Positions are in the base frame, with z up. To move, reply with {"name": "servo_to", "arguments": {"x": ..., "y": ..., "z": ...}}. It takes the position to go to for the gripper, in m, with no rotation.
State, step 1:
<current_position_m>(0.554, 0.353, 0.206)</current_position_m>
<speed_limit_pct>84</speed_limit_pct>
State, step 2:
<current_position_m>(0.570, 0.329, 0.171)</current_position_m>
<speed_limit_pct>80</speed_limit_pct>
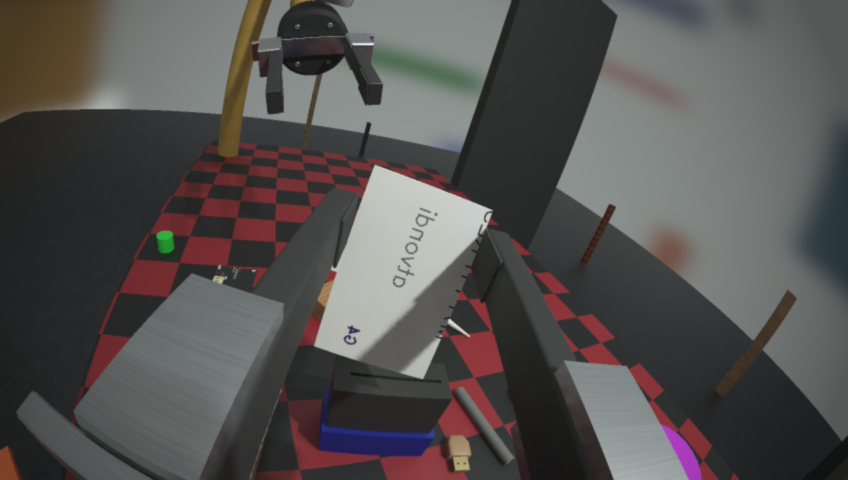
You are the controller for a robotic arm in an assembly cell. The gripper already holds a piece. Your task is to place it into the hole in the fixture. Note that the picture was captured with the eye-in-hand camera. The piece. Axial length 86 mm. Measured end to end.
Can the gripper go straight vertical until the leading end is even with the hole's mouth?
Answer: {"name": "servo_to", "arguments": {"x": 0.570, "y": 0.329, "z": 0.139}}
